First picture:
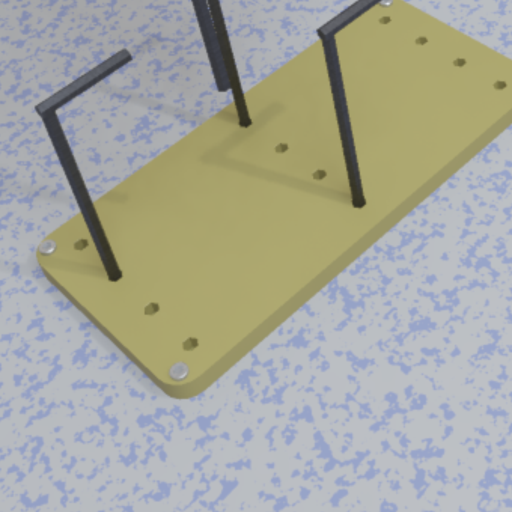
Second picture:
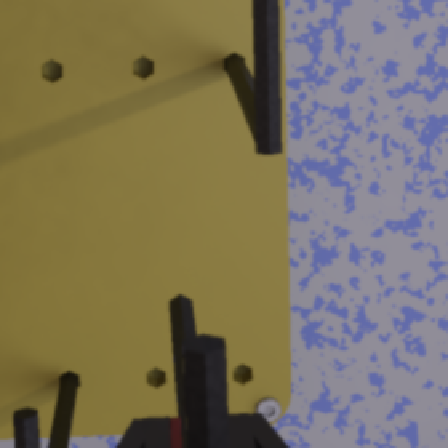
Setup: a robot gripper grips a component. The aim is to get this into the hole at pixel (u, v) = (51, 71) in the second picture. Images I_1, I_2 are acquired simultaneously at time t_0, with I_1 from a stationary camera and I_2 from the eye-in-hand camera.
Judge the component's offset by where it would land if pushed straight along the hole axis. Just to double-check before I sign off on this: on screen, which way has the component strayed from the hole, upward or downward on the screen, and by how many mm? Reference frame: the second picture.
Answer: Downward, 29.2 mm
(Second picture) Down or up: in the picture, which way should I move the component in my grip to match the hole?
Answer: up
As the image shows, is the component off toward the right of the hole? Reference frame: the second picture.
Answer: Yes
